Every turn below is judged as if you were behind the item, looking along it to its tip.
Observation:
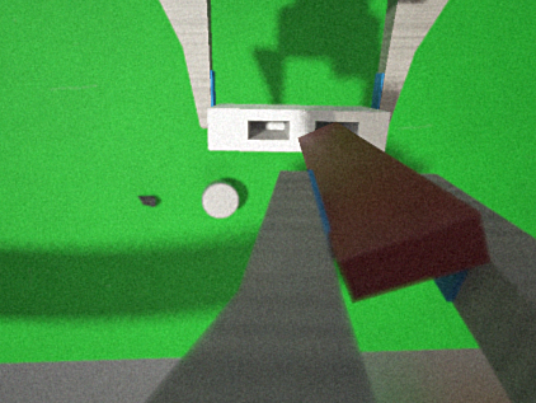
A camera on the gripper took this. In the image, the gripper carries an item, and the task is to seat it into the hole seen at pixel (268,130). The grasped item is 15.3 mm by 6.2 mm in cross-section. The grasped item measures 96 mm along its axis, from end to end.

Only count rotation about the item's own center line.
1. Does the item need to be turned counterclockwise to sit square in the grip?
no

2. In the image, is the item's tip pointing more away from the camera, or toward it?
away
